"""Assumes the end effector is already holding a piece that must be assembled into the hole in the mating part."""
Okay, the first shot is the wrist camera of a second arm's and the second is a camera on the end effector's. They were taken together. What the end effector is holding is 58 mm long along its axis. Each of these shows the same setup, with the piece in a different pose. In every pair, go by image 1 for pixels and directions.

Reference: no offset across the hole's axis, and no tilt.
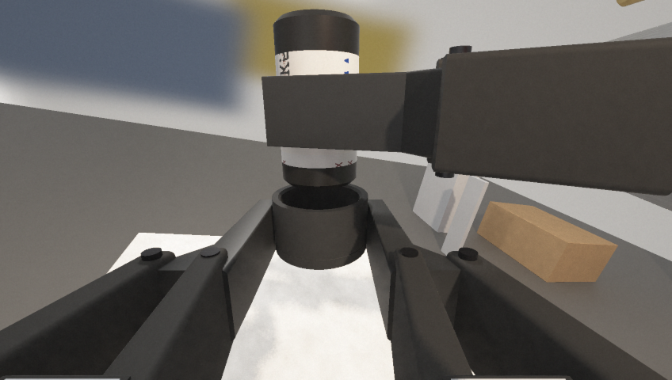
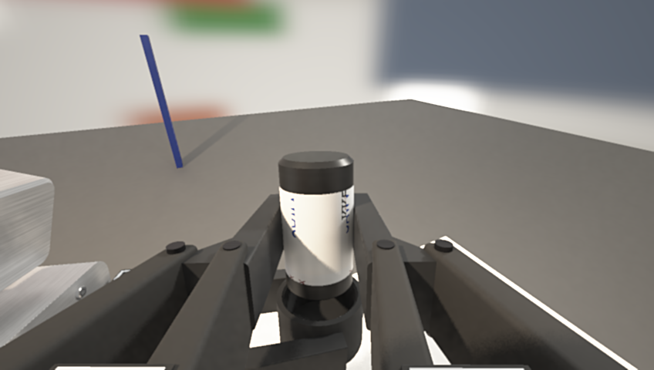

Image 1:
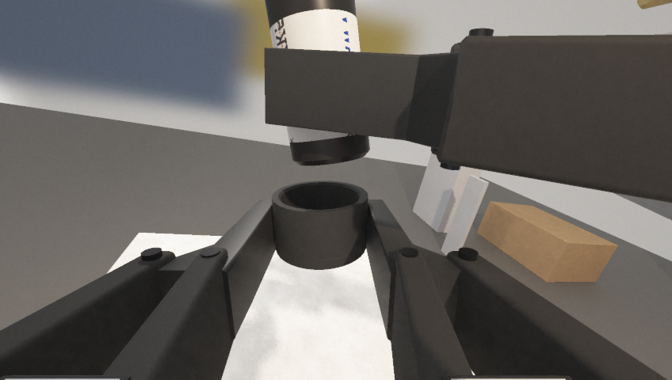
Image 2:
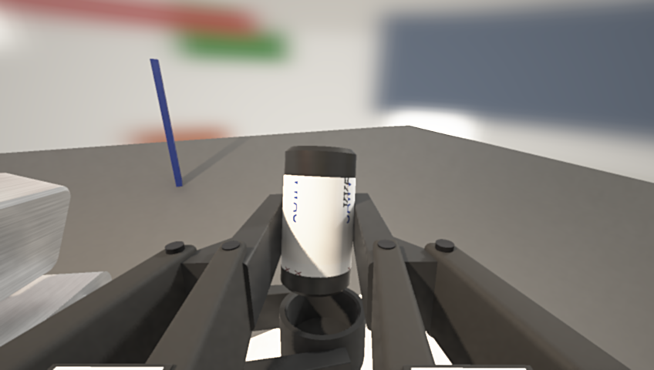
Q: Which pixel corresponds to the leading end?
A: (331, 159)
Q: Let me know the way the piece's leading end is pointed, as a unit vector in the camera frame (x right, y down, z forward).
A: [0.13, 0.96, 0.24]
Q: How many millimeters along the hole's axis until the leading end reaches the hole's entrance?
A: 16 mm

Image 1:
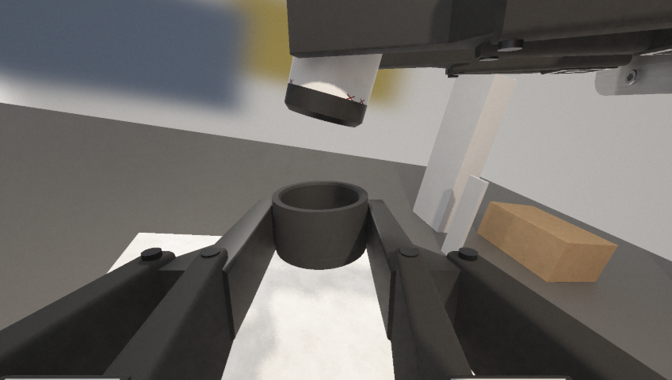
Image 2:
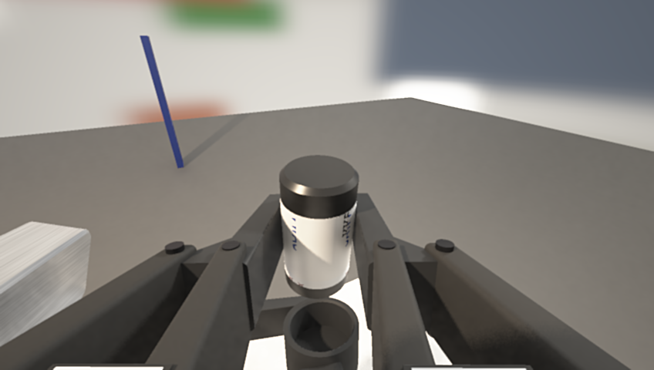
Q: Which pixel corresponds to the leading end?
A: (322, 117)
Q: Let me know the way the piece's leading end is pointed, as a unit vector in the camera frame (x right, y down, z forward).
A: [-0.26, 0.92, 0.30]
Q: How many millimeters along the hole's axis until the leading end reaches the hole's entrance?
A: 32 mm

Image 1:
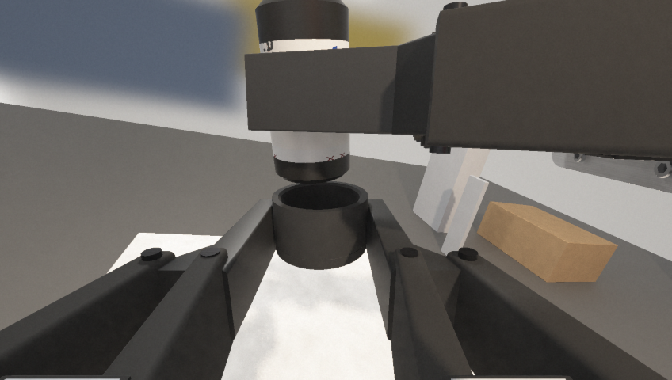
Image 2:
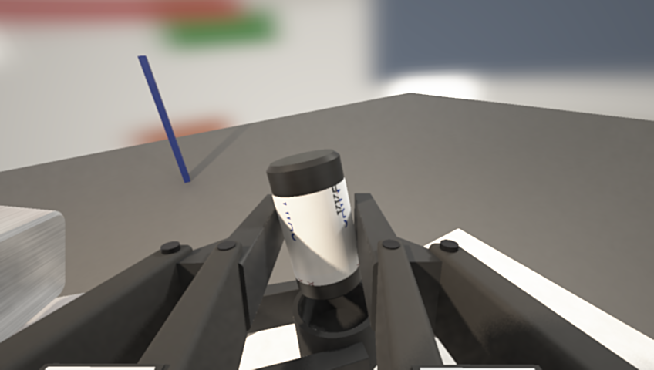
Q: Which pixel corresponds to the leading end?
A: (313, 171)
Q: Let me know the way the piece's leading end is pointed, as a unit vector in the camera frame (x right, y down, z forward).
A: [0.03, 0.92, 0.40]
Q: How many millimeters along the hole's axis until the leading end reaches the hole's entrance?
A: 10 mm

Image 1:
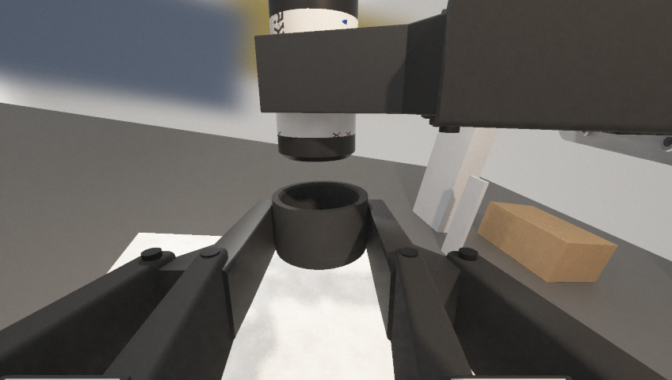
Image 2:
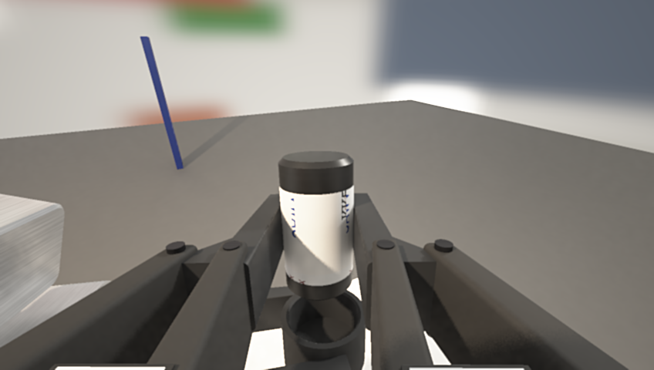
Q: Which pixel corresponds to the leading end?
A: (317, 155)
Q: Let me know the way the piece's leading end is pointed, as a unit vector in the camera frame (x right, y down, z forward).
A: [0.00, 0.95, 0.31]
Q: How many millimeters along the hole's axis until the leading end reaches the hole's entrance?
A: 17 mm

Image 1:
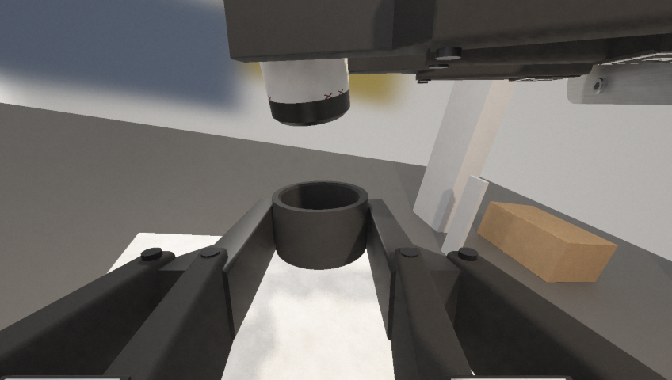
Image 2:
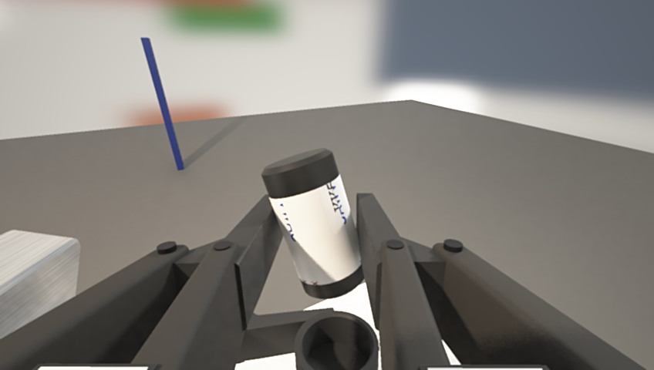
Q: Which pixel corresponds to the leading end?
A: (312, 114)
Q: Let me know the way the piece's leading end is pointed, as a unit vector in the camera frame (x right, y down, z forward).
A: [0.10, 0.83, 0.55]
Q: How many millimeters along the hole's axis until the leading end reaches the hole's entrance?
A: 33 mm
